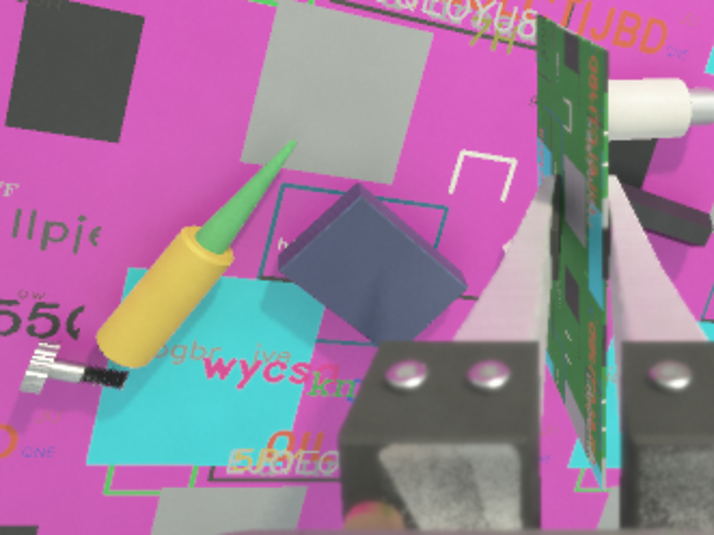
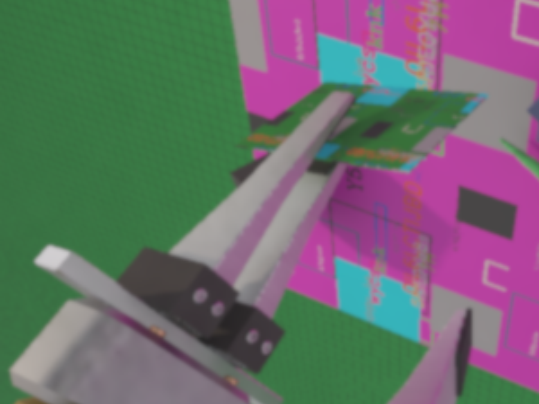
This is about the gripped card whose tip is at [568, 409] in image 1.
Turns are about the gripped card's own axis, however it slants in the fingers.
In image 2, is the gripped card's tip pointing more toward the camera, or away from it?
Toward

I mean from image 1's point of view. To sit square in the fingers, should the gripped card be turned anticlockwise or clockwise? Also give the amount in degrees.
Clockwise, 16°

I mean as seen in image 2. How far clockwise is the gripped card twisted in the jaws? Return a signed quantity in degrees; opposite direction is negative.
16

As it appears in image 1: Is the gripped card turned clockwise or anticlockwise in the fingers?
Anticlockwise
